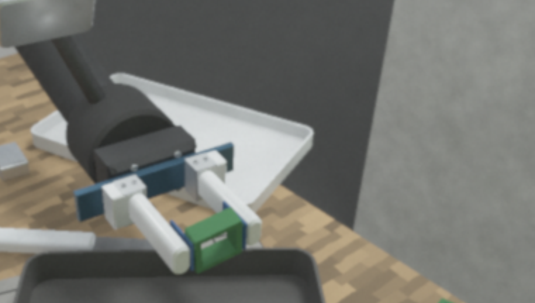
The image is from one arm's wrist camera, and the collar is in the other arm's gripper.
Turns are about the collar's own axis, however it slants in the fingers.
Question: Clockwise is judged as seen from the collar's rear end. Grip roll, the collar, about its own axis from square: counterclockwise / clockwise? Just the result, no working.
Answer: clockwise

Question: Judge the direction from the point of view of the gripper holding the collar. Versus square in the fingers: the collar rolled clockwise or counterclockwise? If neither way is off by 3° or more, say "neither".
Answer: clockwise

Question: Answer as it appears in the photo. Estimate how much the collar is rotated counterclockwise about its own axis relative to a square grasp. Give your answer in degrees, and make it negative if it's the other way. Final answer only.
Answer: 9
